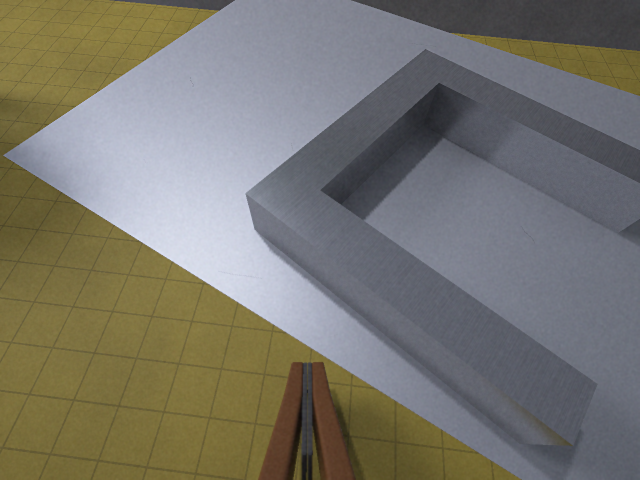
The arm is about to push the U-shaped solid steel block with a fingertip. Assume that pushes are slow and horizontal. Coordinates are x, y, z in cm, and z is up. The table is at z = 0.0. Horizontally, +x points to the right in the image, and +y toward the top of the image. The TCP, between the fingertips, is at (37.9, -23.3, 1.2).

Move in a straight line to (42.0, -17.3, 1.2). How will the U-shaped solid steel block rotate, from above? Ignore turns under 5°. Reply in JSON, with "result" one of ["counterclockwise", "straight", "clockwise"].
{"result": "straight"}

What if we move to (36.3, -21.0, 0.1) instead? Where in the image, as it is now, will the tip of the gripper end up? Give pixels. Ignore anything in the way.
(274, 327)

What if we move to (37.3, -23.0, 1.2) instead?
(292, 368)
